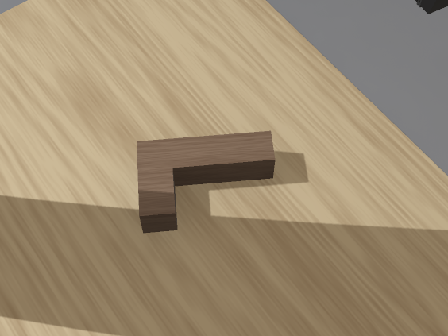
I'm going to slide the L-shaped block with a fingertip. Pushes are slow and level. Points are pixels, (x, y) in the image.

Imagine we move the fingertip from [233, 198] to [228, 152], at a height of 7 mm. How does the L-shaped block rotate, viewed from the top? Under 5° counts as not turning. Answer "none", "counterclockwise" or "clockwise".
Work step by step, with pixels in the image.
In the image, it goes mostly up.
The center of mass is at [193, 170].
The push's line passes right of the center of mass.
Pushing up, right of the center of mass, turns it counterclockwise.
Answer: counterclockwise
